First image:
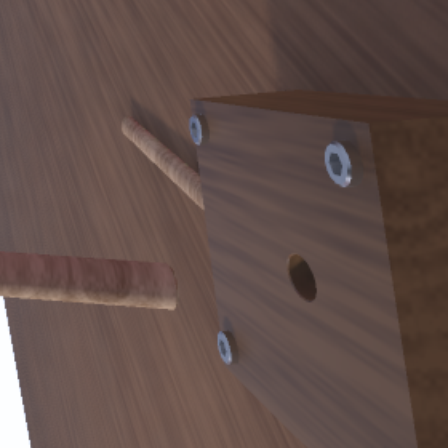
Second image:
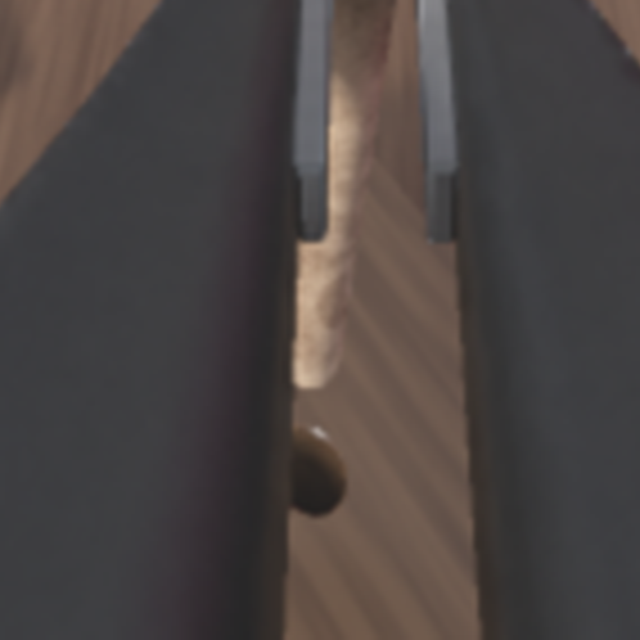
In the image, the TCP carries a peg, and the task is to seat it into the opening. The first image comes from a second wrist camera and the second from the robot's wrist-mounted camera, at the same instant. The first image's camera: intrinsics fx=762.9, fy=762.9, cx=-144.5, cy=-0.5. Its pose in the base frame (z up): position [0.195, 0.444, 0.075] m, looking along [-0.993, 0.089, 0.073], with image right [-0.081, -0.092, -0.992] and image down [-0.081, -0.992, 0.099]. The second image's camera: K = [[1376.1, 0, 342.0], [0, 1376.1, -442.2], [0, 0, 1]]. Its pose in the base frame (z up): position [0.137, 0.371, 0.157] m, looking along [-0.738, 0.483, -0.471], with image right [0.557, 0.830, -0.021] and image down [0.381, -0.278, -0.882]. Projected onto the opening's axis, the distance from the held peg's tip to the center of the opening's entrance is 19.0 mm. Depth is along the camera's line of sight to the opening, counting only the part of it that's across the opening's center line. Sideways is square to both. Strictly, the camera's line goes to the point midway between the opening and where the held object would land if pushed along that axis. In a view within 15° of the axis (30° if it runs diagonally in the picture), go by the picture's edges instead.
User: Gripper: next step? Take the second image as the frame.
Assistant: Swing the peg's tail end 8° left and 4° to the near side, pivoting on its tip. Turn it 34° counterclockwise, as seen from its tail end. Shift the peg 0.7 mm left and 0.6 mm to the far side. Then guide it straight in.

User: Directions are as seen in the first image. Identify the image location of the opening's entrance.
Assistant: (301, 277)

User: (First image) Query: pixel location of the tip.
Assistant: (172, 286)

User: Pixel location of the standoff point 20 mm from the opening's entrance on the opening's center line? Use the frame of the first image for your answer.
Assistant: (163, 286)

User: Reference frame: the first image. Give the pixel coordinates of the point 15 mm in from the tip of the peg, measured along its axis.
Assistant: (70, 278)

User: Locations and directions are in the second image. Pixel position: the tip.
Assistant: (309, 351)

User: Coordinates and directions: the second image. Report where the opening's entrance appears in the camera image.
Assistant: (308, 470)

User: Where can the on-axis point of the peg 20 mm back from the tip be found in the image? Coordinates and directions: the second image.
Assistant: (333, 183)

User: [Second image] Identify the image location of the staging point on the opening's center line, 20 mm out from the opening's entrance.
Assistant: (301, 338)

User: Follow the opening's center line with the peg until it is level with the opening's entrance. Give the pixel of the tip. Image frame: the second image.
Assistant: (316, 476)

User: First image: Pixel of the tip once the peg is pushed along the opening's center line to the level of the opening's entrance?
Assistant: (303, 276)

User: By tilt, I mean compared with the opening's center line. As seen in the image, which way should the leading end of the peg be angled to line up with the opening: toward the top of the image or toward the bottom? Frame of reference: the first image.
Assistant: top

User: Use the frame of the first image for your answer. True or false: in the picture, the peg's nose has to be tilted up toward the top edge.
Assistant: True
